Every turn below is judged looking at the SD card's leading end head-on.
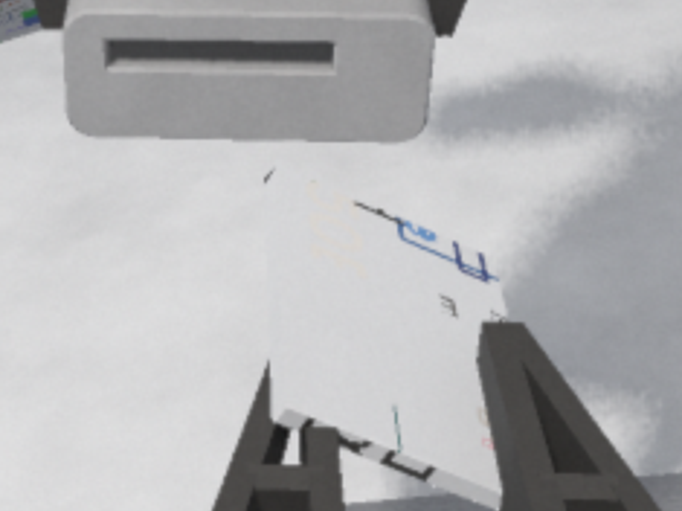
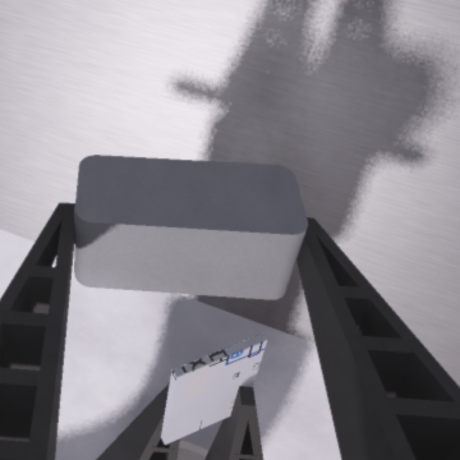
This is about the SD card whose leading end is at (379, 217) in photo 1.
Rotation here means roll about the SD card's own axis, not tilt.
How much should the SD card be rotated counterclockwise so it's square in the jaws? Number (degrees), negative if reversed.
-27
